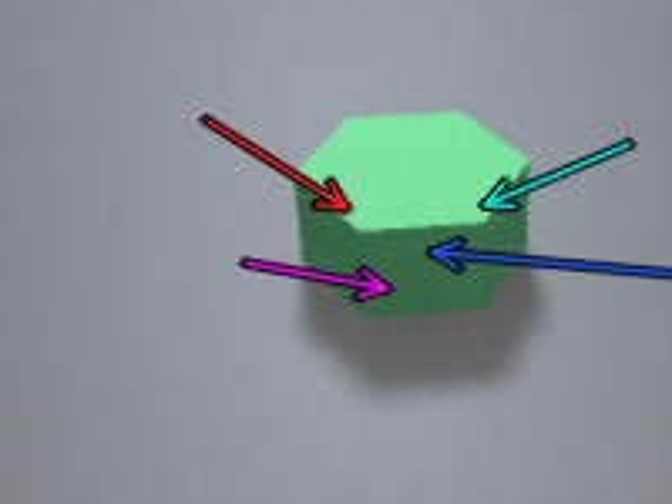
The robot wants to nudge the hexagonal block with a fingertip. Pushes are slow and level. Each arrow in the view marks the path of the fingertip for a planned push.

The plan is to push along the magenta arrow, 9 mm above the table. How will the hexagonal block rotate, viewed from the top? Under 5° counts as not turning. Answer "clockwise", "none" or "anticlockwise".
anticlockwise

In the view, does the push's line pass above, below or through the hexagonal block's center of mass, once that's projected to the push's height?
Below it

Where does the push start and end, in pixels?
From [245, 262] to [386, 288]
